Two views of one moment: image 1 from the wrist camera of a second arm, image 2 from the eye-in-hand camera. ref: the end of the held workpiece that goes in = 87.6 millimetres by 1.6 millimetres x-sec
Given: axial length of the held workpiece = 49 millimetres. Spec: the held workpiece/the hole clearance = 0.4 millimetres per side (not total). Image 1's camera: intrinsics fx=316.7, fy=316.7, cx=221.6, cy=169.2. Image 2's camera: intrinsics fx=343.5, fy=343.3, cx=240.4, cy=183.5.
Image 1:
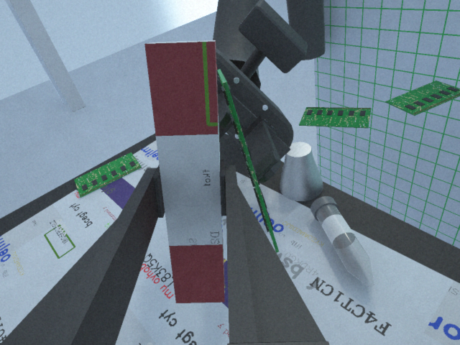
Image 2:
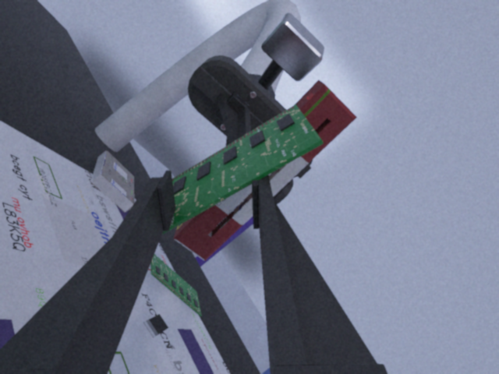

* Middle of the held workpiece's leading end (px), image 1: [254, 177]
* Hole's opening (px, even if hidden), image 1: [190, 172]
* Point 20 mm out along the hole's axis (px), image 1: [193, 156]
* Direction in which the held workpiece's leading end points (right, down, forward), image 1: [0.06, 0.39, -0.92]
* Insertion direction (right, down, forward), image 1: [0.00, 0.40, -0.92]
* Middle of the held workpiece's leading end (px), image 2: [217, 152]
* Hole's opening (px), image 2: [264, 182]
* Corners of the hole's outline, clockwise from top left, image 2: [209, 233], [325, 120], [328, 123], [212, 235]
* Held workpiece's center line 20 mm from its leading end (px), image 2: [216, 169]
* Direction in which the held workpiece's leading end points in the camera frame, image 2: [-0.04, -0.45, 0.89]
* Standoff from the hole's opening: 1 mm
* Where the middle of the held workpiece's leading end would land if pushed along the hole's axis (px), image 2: [217, 152]
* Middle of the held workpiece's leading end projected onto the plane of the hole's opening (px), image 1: [254, 178]
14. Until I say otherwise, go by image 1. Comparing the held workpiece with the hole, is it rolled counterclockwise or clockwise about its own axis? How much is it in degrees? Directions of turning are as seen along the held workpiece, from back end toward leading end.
Clockwise, 16 deg
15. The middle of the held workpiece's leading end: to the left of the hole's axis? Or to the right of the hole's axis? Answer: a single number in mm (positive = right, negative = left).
29
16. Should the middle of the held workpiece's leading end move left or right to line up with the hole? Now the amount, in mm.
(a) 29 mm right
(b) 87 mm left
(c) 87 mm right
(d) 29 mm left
d
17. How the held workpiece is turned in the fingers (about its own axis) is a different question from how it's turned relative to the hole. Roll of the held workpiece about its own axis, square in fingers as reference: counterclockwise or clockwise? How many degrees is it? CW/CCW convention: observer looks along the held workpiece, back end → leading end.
Counterclockwise, 30 deg
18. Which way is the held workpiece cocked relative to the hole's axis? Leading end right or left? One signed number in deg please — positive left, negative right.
-3
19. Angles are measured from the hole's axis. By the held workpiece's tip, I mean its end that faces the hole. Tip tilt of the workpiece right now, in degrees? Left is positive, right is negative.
-3°
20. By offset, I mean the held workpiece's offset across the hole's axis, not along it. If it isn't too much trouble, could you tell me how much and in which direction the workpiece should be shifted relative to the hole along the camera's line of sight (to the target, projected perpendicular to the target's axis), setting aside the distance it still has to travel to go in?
3 mm toward the camera
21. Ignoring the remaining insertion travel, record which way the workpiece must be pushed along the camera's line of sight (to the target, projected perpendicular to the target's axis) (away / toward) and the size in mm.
Toward, 3 mm
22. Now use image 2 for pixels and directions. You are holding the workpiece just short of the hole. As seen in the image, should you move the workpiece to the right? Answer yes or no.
Yes
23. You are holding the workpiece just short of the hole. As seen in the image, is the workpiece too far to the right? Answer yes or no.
No
